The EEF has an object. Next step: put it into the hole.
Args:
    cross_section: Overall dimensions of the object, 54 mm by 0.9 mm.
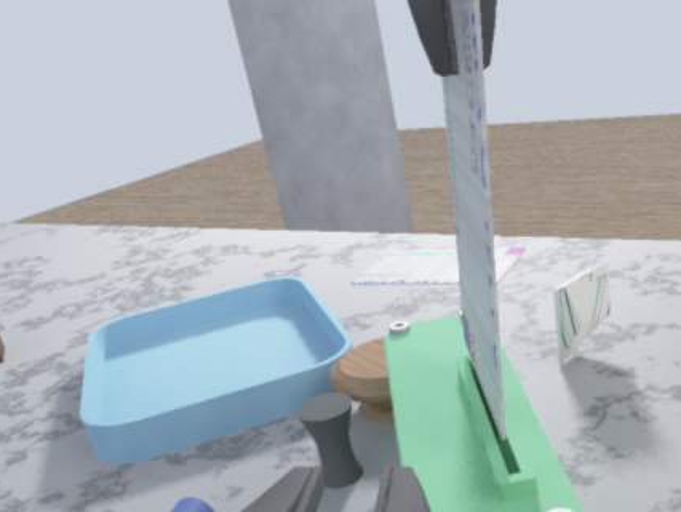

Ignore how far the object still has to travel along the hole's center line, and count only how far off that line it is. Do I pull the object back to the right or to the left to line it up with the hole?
right
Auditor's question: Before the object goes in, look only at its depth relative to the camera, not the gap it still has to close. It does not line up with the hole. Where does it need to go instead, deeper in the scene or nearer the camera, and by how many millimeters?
Nearer the camera, 9.1 mm
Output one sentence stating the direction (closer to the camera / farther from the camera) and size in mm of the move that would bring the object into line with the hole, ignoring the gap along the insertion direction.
Move it 9.1 mm closer to the camera.
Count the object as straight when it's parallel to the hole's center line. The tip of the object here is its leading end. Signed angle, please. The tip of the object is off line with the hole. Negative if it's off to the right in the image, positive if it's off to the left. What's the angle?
4°
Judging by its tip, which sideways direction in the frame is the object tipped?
Left
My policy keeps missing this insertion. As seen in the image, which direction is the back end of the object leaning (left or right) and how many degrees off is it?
Right, 4 degrees
